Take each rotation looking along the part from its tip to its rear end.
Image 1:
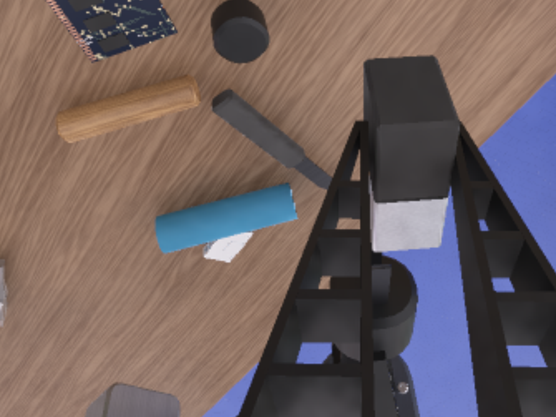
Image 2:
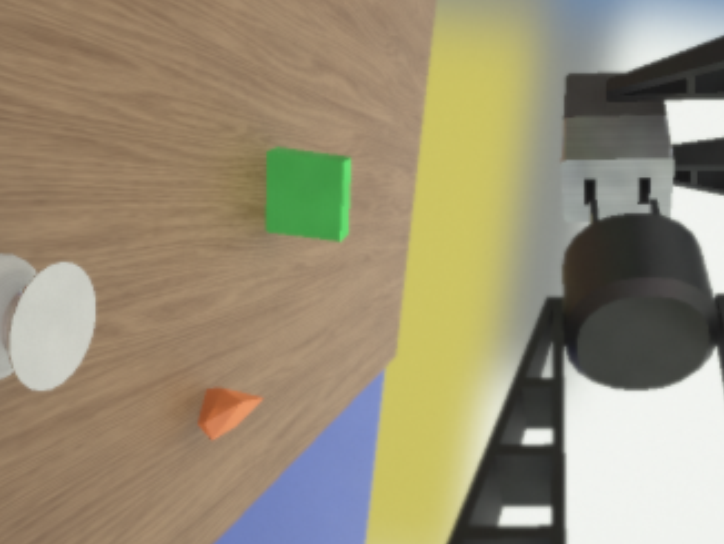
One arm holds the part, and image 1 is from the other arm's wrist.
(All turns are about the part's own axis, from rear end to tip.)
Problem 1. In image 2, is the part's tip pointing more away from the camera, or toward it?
Away
